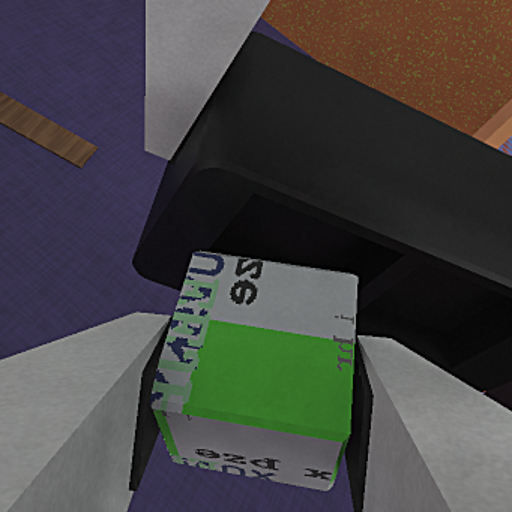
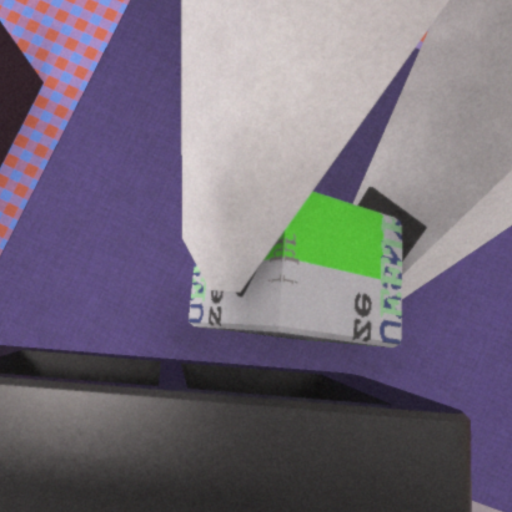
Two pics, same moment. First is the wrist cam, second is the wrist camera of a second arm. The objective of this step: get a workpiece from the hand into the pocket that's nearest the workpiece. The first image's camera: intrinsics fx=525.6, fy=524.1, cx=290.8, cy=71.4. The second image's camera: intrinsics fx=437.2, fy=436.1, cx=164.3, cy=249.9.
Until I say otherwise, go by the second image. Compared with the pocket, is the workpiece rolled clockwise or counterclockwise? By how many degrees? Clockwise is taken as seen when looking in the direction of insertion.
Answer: 26° counterclockwise
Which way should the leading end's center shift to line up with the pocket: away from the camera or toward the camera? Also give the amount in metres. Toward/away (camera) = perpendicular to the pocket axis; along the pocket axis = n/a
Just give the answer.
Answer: 0.000 m
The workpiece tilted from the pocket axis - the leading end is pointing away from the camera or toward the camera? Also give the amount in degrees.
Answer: 4° toward
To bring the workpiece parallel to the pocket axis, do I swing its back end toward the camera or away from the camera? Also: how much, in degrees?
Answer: 4° toward
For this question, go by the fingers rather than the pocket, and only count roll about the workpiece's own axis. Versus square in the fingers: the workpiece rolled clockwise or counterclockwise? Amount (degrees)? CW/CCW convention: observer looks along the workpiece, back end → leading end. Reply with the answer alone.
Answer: 3° counterclockwise
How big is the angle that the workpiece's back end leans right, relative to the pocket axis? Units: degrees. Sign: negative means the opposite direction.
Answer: 1
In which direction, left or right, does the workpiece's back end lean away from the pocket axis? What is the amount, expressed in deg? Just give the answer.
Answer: 1° right
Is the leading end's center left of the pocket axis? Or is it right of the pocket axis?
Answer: Right
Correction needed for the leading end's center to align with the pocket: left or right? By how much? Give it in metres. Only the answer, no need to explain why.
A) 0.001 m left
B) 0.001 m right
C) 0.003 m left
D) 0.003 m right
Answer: C
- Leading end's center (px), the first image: (274, 299)
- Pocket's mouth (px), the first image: (290, 265)
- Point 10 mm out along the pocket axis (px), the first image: (286, 312)
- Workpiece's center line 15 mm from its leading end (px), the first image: (259, 384)
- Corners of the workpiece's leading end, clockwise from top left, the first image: (200, 251), (352, 273), (338, 341), (210, 320)
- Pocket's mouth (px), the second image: (267, 380)
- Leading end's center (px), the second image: (286, 336)
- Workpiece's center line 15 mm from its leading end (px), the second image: (290, 262)
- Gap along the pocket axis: 0.009 m
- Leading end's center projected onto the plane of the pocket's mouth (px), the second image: (284, 382)
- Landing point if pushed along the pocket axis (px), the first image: (279, 258)
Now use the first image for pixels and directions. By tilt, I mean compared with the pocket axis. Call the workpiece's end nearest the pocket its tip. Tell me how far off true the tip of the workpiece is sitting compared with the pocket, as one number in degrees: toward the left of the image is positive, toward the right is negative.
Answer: -3°
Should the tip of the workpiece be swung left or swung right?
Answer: It should be swung left.
